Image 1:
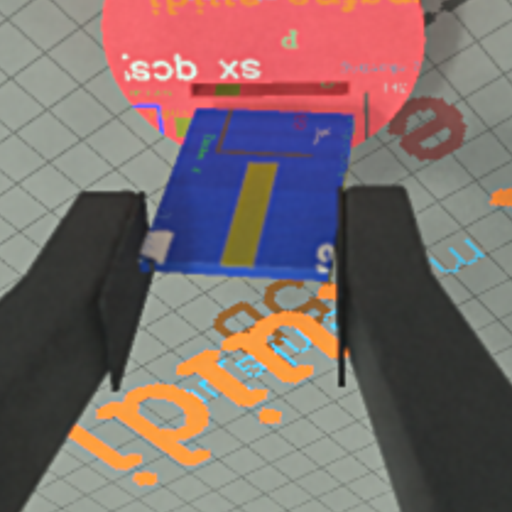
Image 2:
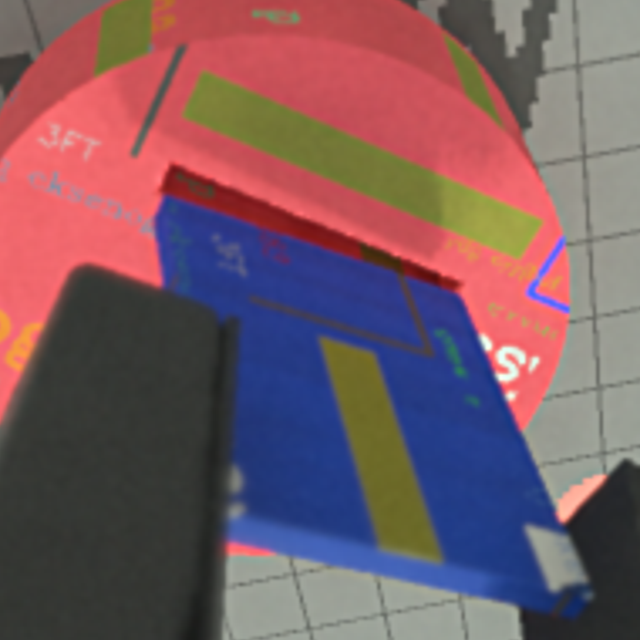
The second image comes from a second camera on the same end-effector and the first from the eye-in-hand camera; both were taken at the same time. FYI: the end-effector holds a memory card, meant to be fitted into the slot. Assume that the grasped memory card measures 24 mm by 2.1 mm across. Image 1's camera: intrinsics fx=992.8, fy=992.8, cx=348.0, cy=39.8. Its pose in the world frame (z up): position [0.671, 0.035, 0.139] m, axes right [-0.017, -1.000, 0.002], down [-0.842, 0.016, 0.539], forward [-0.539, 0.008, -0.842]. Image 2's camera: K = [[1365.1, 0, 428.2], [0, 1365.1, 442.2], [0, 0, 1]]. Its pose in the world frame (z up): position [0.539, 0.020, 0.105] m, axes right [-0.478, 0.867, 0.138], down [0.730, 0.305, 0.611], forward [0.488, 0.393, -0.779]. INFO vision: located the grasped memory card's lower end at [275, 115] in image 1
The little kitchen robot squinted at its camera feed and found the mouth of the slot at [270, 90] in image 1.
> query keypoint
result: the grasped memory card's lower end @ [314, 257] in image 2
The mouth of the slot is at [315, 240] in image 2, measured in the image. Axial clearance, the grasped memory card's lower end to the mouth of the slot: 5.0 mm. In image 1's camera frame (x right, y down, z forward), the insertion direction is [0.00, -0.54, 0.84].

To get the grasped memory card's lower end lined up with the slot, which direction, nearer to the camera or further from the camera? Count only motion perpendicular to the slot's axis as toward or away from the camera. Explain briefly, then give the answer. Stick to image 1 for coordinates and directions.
Image 1: leading end at [275, 115], slot at [270, 90]
Image 2: leading end at [314, 257], slot at [315, 240]
Let g be the gap along the axis, d the offset away from image 1's camera, and s the offset to the right in image 1
s ≈ 1.1 mm
In image 1 it looks 3.7 mm out along the axis: 0.58 g + 0.81 d - 0.01 s = 3.7
In image 2 it looks 1.2 mm out along the axis: 0.49 g - 0.65 d - 0.58 s = 1.2
Solving: g = 5.0 mm, d = 1.0 mm
Answer: Nearer
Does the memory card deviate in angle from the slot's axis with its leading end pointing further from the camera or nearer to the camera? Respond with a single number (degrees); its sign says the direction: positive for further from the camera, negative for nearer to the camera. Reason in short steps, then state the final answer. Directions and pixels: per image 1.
If it were straight, the memory card would be seen about 37° from end-on
It's seen about 38° from end-on
Its back end leans 38 - 37 = 1° further from the camera, so its leading end points nearer to the camera
Answer: -1
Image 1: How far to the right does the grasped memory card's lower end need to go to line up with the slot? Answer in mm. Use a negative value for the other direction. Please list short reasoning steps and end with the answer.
Leading end at [275, 115], slot at [270, 90]
Gap along the axis ≈ 5.0 mm
Pushed straight in, it lands at [277, 95]
Its miss has a component of 7.3 px to the right
Scale that way ≈ 6.49 px/mm
Offset = 7.3 / 6.49 = 1.1 mm
Answer: -1.1
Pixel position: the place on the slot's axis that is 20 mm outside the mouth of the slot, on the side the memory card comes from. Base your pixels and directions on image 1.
[260, 175]
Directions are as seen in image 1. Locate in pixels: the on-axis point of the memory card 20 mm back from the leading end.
[251, 205]
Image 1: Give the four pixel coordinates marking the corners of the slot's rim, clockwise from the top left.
[190, 84], [349, 82], [349, 95], [191, 98]
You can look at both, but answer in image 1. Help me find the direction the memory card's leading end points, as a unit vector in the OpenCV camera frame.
[0.10, -0.54, 0.84]
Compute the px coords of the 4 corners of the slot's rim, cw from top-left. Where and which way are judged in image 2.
[170, 164], [461, 283], [446, 308], [156, 192]
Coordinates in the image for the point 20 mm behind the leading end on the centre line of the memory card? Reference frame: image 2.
[368, 432]
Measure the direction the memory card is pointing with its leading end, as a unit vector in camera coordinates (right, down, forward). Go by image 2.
[-0.23, -0.64, 0.74]
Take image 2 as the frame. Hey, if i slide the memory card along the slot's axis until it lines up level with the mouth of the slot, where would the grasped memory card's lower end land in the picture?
[309, 223]
